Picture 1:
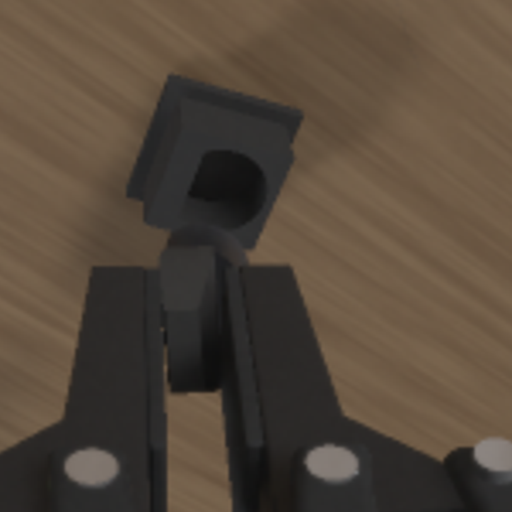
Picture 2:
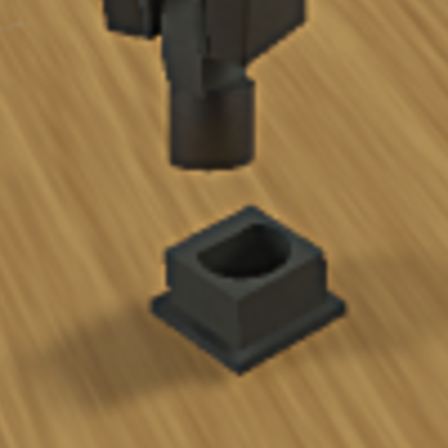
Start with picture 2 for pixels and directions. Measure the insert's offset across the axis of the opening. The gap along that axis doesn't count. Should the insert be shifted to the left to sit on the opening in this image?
No

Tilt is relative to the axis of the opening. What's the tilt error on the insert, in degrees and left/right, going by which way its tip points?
3.7° left

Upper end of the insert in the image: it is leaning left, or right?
right

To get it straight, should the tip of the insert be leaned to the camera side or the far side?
Lean it 19.3° to the far side.

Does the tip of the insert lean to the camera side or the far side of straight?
It leans to the camera side, by 19.3°.
